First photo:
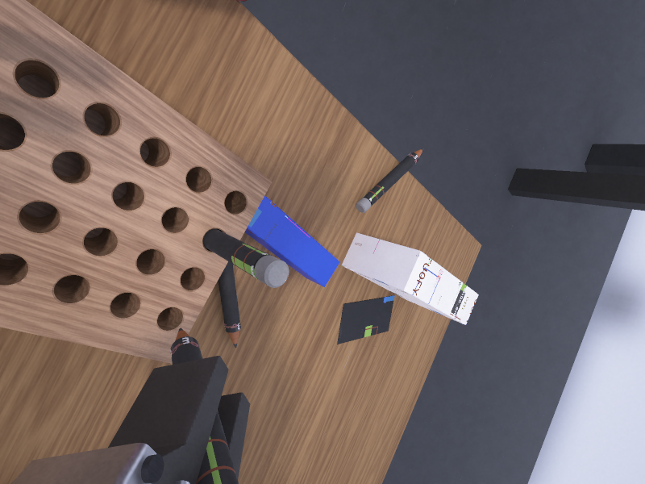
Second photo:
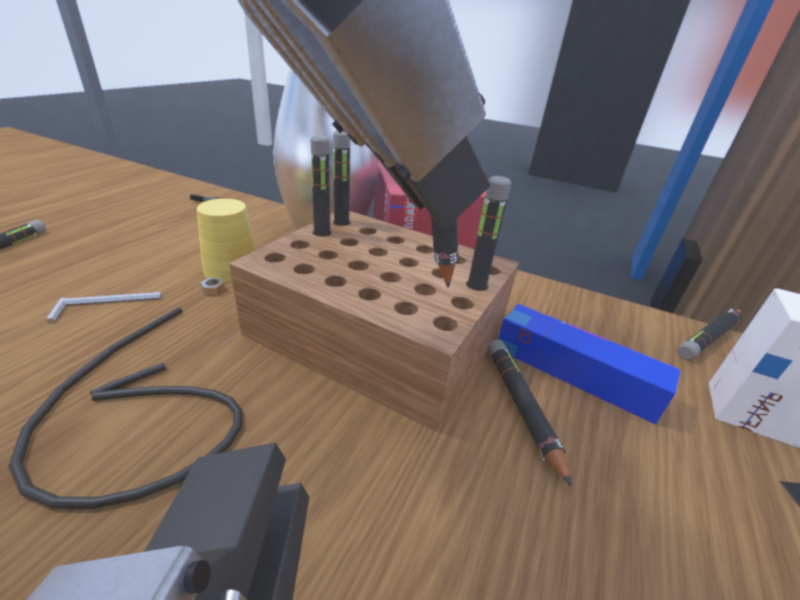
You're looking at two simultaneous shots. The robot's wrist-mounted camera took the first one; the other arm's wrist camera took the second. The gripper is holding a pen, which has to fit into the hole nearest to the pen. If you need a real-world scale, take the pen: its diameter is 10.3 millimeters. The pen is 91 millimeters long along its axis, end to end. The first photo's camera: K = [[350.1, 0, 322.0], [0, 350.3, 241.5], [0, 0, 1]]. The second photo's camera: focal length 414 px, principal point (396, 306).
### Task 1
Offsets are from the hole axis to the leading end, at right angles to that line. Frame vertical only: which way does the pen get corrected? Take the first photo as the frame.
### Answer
Toward the bottom

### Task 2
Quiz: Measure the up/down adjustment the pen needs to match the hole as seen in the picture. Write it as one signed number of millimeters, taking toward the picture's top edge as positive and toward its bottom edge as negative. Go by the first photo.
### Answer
-3.1 mm

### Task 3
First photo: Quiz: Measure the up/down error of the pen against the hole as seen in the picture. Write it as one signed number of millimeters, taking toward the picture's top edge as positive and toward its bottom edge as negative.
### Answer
+3.1 mm

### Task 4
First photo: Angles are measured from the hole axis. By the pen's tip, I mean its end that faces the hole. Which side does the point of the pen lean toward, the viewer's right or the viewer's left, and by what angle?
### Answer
The viewer's right, 12°

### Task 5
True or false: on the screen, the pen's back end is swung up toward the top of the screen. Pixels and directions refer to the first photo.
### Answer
False

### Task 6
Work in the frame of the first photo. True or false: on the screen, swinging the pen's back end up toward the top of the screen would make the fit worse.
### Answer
False

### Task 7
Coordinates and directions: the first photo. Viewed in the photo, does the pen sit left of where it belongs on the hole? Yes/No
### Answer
Yes
